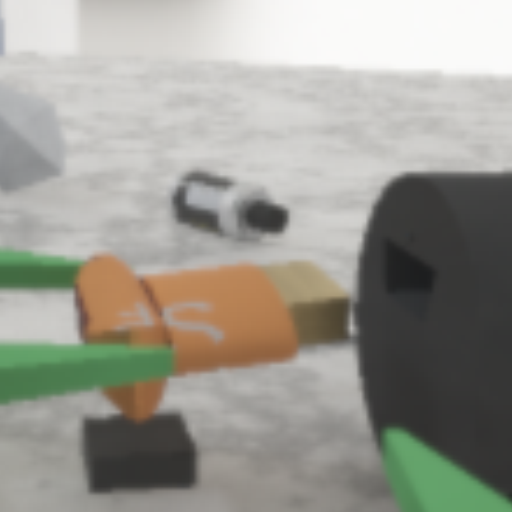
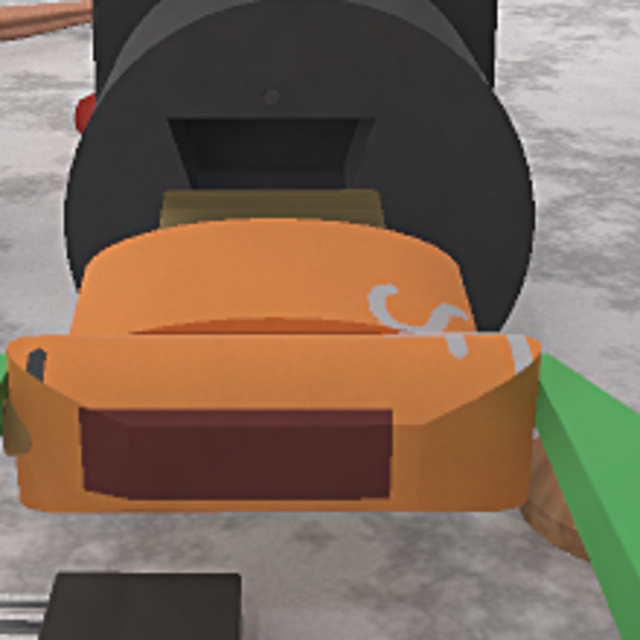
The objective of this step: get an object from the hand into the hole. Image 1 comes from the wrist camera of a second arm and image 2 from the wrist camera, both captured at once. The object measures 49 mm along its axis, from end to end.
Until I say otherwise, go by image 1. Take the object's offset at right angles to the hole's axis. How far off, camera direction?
1.1 mm too far from the camera.

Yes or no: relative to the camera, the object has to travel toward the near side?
Yes

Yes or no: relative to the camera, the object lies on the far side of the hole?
Yes

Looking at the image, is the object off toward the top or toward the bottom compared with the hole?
It's off toward the bottom of the image.

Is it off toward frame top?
No

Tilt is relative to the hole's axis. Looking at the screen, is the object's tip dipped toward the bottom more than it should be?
No
